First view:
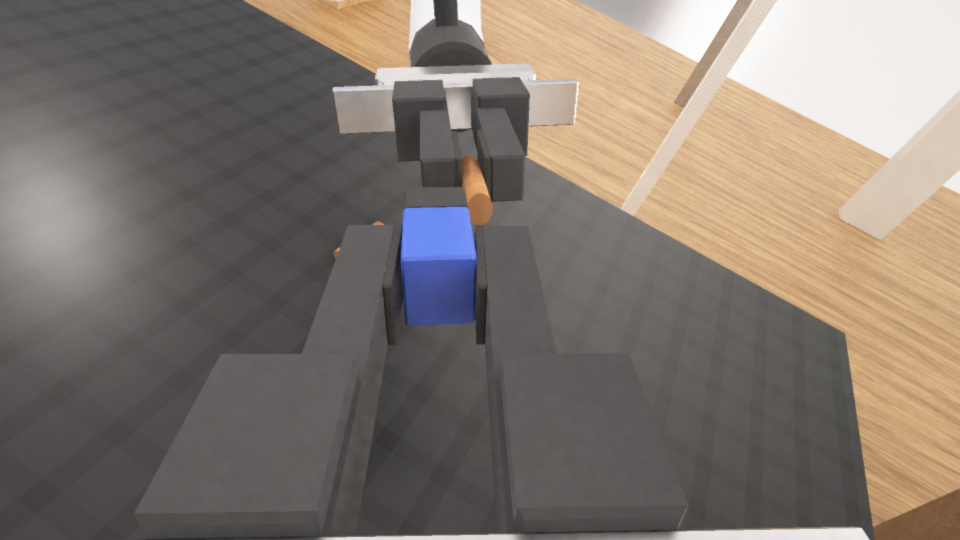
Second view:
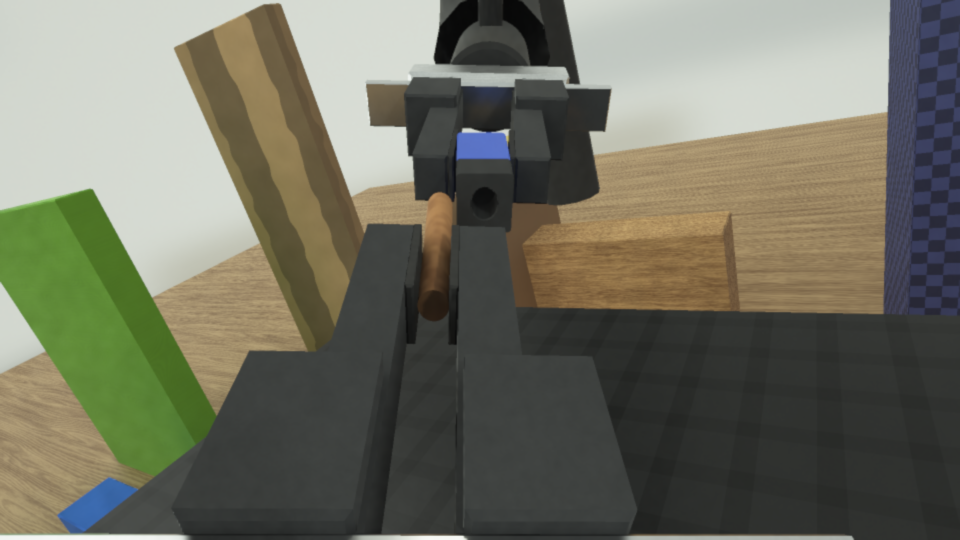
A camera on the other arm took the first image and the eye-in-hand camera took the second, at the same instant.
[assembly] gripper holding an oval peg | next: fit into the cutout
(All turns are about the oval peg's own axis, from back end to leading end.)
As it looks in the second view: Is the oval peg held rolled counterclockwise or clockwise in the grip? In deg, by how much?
Counterclockwise, 1 deg

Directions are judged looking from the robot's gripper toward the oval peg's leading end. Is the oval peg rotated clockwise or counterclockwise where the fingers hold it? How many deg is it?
Counterclockwise, 1 deg

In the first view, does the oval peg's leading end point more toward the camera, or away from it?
Toward

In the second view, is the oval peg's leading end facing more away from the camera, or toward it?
Away
